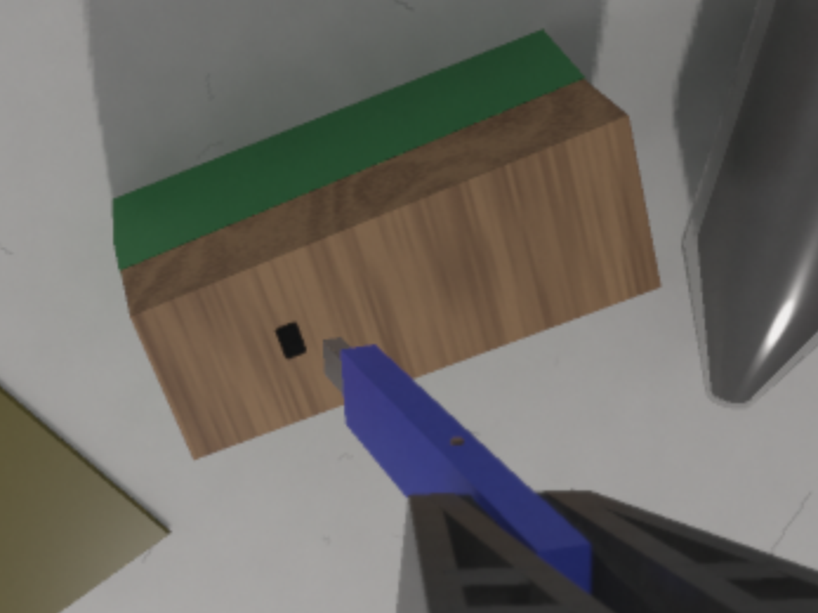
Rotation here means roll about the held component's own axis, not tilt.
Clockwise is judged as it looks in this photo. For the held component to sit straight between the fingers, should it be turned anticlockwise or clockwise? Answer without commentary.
Clockwise
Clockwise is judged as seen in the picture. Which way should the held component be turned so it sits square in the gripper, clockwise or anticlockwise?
Clockwise
